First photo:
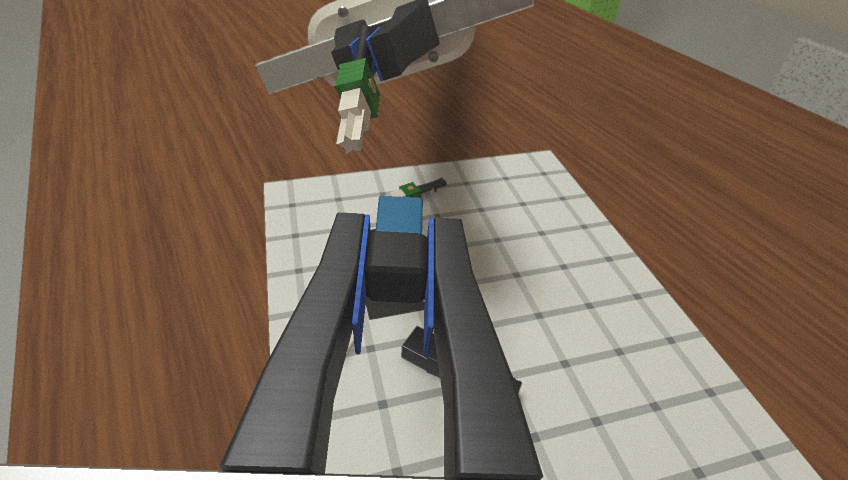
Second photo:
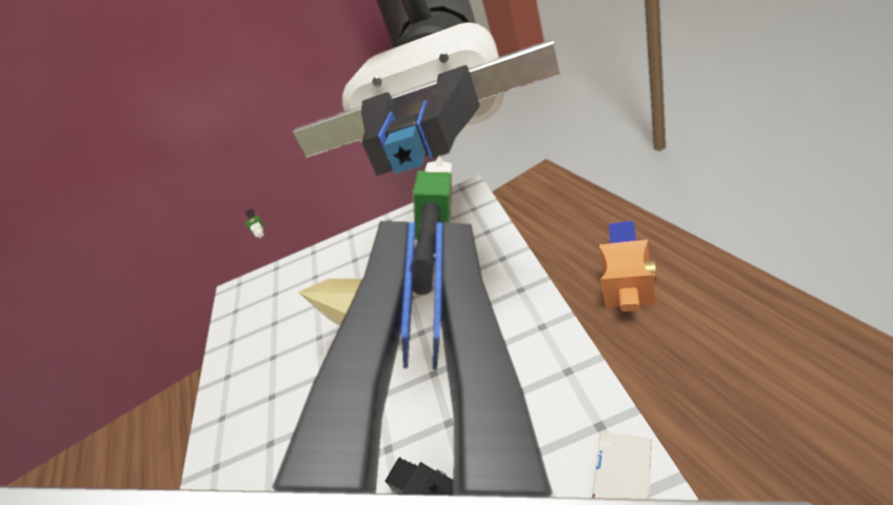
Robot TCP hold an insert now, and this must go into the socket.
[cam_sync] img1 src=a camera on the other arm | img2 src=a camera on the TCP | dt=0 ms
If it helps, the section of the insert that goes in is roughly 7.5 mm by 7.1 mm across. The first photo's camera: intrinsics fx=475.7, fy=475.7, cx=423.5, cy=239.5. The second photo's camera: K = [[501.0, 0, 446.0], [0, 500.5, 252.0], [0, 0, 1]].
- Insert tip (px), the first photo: (349, 144)
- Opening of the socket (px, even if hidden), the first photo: (400, 212)
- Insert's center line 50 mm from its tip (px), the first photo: (365, 53)
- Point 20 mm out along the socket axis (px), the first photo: (403, 160)
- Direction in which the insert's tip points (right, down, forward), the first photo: [-0.01, 0.79, -0.62]
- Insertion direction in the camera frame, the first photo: [-0.01, 0.79, -0.62]
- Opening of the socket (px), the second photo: (403, 155)
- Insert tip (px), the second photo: (439, 166)
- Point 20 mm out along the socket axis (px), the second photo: (395, 177)
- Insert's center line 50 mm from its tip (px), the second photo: (425, 250)
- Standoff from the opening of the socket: 24.6 mm
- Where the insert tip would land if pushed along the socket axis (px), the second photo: (444, 140)
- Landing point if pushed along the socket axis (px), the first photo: (339, 206)
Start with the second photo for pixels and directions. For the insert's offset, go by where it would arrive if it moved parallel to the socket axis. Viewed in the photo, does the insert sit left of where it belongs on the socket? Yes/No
No
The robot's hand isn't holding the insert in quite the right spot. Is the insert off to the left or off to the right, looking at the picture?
It's off to the right.
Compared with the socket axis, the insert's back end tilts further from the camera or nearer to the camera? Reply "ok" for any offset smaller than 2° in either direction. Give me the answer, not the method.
ok
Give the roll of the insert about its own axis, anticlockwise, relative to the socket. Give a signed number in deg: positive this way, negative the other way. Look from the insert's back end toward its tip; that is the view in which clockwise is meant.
-19.4
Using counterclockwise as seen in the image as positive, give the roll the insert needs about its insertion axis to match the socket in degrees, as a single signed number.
19.4
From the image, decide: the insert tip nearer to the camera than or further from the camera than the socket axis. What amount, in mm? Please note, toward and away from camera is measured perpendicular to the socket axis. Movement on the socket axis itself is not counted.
Nearer, 9.8 mm
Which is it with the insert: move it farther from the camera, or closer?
Move it farther from the camera, 9.8 mm.
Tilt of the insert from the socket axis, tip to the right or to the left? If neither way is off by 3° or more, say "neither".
neither
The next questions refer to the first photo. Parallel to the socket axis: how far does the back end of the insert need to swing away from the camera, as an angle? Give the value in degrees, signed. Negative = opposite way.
0.0
